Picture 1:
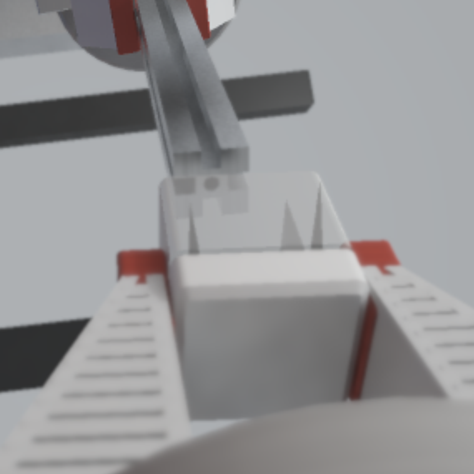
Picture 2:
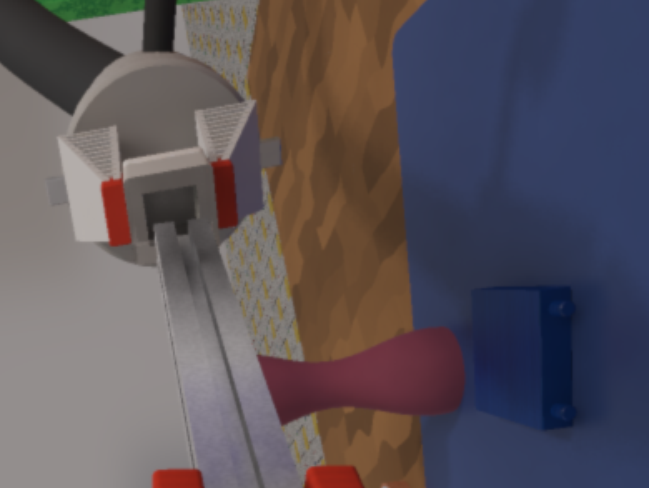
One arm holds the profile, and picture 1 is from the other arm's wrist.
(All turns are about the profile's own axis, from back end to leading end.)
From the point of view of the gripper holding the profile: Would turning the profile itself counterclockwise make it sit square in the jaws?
No

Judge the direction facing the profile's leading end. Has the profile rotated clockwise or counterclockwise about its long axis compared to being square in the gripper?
Clockwise

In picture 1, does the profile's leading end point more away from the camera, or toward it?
Toward

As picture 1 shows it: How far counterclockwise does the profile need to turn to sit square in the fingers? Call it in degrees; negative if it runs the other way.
5.2

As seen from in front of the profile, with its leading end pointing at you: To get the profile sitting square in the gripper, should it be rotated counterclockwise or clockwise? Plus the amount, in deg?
Counterclockwise, 5.2°
